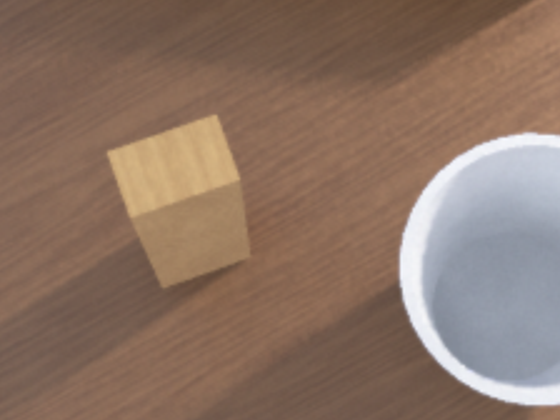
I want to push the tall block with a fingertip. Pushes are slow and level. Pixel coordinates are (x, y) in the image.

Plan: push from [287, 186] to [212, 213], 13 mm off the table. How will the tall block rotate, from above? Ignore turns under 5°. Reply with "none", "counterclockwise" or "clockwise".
counterclockwise
